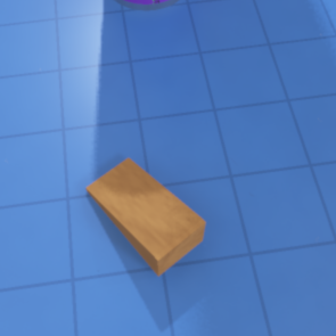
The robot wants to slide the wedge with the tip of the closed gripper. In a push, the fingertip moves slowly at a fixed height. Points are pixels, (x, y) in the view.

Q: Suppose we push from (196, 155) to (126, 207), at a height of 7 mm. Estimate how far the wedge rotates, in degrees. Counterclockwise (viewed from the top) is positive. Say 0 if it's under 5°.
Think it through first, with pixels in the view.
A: In the view, it goes mostly left.
The center of mass is at (151, 219).
The push's line passes above the center of mass.
Pushing left, above the center of mass, turns it counterclockwise.
Answer: 42
